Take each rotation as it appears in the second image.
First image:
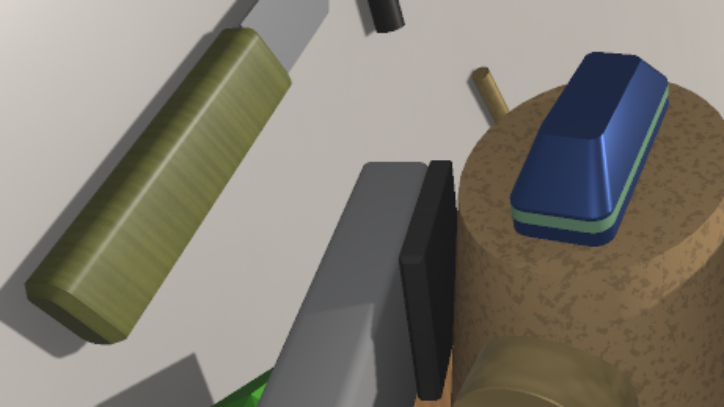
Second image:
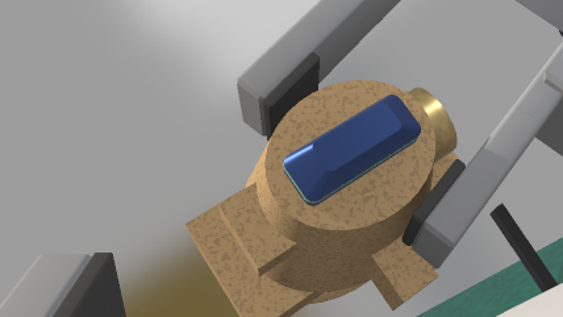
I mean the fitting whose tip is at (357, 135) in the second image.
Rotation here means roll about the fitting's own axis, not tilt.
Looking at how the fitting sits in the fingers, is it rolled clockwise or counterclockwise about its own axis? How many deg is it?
Clockwise, 16°
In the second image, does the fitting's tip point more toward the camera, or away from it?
Toward
